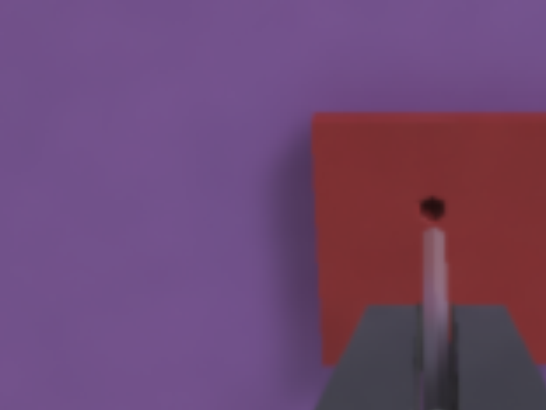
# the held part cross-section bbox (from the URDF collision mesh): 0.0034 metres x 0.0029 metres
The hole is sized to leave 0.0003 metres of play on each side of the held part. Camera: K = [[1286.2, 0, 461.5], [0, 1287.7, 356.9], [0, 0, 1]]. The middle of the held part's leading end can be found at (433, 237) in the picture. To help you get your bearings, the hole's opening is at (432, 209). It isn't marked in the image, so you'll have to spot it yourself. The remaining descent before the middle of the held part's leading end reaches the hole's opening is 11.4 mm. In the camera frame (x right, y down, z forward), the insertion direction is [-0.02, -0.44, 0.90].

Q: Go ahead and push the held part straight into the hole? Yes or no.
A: Yes. It's lined up and straight, so slide it straight in.
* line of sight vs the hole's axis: 20 degrees
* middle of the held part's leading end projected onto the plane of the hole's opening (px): (433, 210)
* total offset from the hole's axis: 0 mm
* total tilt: 0 degrees
